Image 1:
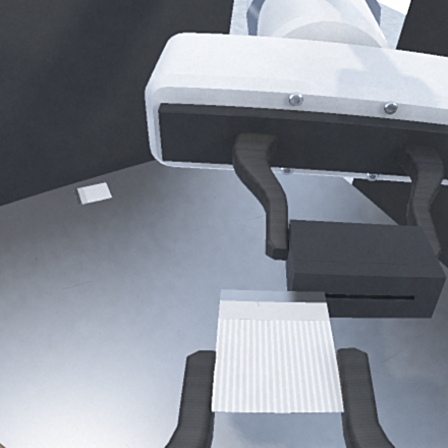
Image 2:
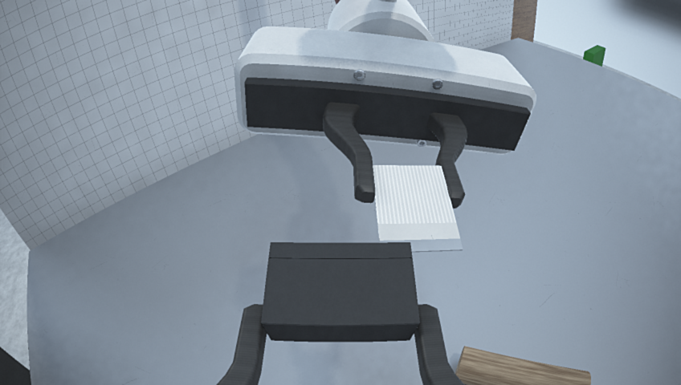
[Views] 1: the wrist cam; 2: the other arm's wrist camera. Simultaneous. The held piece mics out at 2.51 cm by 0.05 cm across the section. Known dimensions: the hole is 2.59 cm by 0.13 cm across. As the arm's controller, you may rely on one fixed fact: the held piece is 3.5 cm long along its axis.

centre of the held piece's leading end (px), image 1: (272, 291)
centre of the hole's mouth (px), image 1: (368, 297)
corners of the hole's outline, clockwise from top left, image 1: (317, 294), (416, 296), (415, 300), (317, 298)
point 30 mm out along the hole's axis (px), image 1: (392, 393)
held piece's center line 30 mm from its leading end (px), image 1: (277, 391)
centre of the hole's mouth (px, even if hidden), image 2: (340, 255)
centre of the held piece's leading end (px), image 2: (422, 251)
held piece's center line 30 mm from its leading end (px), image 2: (409, 176)
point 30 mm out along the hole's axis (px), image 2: (340, 179)
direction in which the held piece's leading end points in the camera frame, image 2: [0.02, 0.76, -0.65]
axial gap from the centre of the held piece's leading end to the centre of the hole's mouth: 0 mm
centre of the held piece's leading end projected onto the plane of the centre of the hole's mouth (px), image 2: (422, 252)
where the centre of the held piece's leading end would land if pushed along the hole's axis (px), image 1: (272, 290)
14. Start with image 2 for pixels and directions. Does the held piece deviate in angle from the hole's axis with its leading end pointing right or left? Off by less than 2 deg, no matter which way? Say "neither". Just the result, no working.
neither
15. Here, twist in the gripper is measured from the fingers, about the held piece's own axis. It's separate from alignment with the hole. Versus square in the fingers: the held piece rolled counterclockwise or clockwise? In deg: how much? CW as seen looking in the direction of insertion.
clockwise, 4 deg
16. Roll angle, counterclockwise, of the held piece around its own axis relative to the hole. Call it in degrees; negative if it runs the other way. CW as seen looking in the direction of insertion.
1
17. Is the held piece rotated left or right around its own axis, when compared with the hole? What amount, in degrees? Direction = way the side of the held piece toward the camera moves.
right, 1 deg
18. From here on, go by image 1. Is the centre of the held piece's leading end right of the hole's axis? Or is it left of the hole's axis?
left
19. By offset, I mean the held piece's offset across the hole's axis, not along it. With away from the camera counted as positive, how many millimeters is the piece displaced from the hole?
-7 mm
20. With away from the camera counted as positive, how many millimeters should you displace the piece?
7 mm
